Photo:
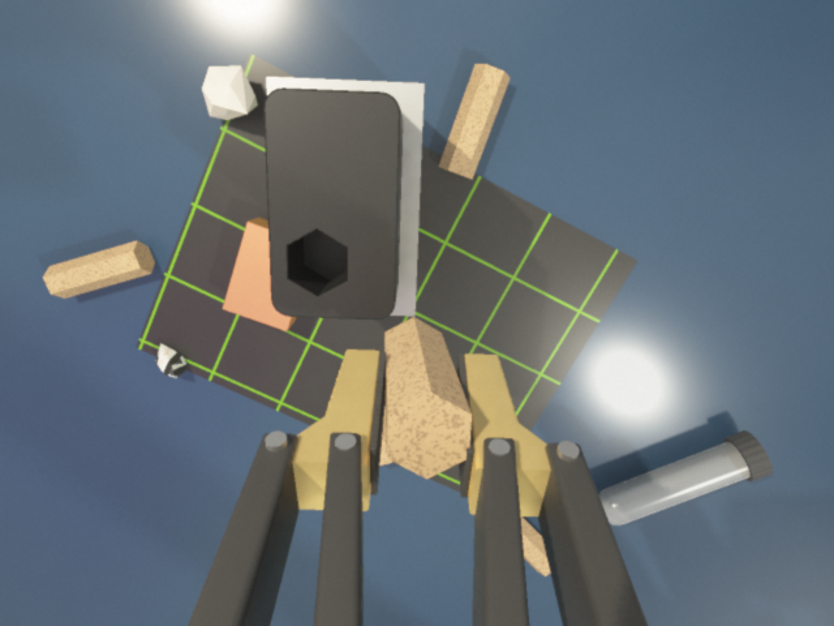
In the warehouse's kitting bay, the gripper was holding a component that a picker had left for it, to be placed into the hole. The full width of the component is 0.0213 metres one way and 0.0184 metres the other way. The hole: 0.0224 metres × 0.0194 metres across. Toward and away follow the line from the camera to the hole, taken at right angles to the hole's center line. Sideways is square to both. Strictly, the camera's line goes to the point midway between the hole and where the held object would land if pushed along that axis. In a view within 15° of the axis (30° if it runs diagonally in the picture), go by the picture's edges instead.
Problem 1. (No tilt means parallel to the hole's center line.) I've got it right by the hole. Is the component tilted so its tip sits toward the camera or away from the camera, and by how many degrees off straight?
Tip away from the camera, 2°
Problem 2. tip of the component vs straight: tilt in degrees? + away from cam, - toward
+2°
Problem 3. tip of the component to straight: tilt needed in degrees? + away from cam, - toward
-2°
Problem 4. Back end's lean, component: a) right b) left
a
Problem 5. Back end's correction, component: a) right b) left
b
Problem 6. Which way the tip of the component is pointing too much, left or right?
It points too much to the left.
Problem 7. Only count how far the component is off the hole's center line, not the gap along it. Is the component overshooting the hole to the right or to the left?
right
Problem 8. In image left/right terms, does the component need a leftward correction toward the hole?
Yes
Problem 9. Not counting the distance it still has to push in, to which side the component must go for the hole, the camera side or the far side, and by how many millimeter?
To the camera side, 14.2 mm.
